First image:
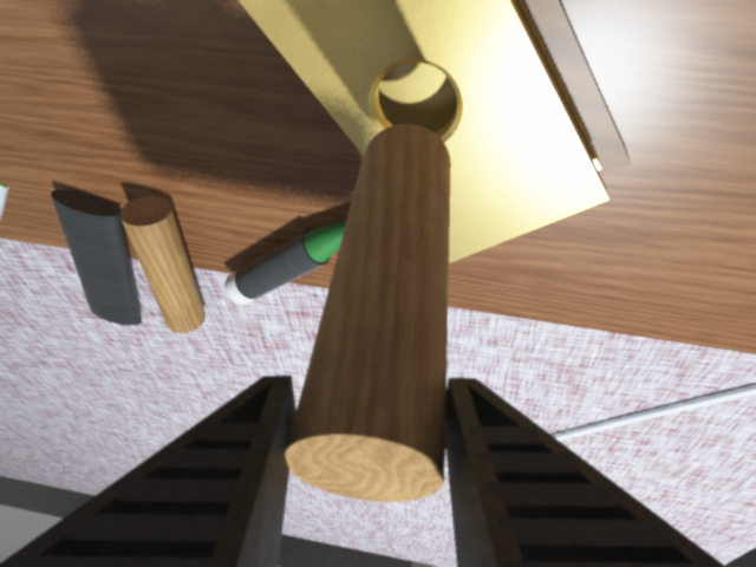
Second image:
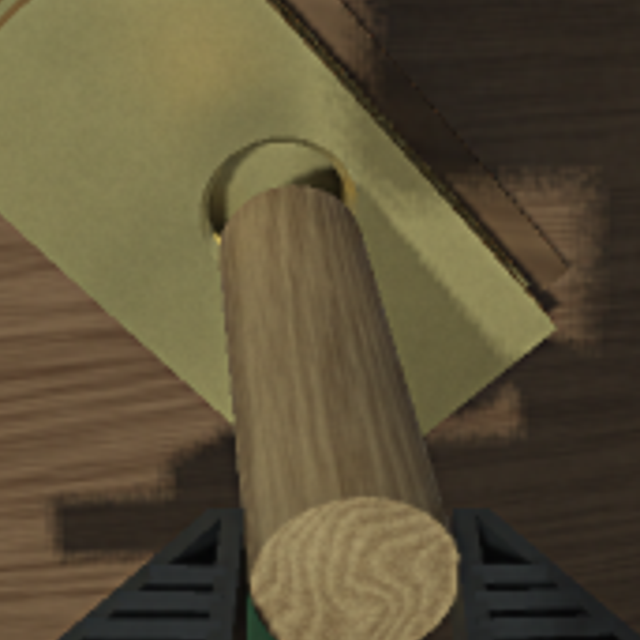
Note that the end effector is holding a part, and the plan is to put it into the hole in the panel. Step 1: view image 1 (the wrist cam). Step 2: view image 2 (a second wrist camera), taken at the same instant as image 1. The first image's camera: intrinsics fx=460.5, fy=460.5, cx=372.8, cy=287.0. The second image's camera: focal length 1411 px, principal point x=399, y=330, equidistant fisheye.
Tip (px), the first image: x=406, y=165
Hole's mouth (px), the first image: x=414, y=108
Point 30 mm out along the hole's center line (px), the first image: x=395, y=170
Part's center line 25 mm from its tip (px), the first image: x=397, y=232
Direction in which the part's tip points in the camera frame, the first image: [0.13, -0.72, 0.68]
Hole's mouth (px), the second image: x=279, y=212
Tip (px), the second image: x=291, y=252
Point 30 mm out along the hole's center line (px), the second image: x=311, y=301
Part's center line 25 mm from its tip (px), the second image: x=308, y=340
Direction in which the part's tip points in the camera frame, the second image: [-0.15, -0.49, 0.86]
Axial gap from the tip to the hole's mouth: 21.6 mm
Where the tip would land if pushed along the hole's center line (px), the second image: x=269, y=191
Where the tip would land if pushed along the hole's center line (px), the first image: x=418, y=122
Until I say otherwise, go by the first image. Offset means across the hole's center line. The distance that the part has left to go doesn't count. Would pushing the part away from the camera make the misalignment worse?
Yes
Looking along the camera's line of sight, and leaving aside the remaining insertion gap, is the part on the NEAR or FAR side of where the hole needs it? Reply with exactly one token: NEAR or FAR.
FAR
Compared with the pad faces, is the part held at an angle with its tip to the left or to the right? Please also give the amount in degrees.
7 degrees right
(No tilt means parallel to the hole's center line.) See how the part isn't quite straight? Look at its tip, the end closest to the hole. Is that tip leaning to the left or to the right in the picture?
Left
